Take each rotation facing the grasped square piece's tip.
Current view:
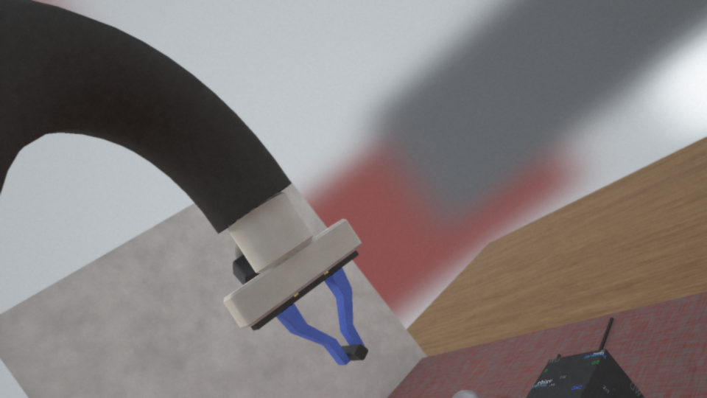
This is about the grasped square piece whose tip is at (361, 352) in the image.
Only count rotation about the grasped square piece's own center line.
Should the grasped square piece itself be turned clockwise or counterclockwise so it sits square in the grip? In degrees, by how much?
clockwise, 22°

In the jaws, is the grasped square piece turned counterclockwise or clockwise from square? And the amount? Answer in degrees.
counterclockwise, 22°

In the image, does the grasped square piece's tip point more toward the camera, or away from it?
toward
